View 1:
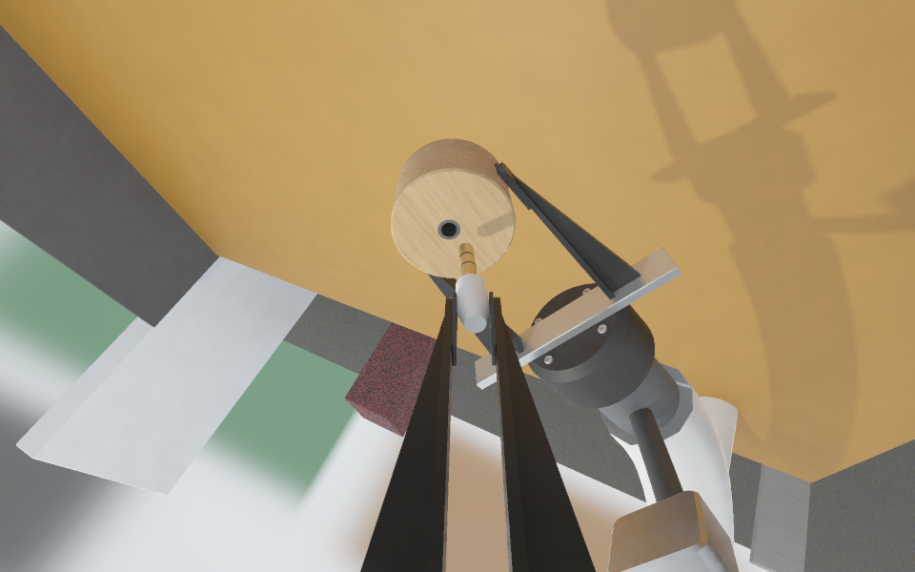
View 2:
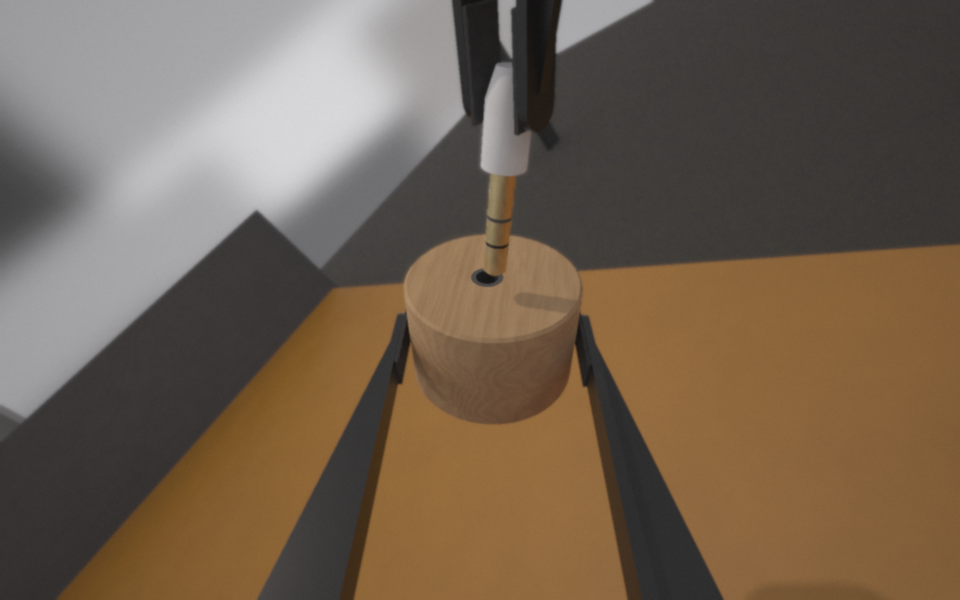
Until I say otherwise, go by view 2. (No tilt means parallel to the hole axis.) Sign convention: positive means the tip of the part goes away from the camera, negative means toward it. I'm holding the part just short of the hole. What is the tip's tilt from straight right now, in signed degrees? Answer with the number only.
-3

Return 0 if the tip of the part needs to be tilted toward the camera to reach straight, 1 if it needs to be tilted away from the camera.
1

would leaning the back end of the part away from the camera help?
no

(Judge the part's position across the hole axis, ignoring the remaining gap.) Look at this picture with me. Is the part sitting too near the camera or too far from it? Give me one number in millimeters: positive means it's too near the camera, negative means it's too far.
+8.0 mm

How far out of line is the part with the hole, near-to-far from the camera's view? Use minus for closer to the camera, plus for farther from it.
-8.0 mm

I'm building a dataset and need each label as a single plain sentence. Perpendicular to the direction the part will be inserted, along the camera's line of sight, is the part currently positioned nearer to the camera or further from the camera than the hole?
It is positioned nearer to the camera.

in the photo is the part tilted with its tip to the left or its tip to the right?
left

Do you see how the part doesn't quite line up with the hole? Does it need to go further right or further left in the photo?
It needs to go further left.

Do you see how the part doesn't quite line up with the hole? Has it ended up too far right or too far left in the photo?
It's ended up too far right.
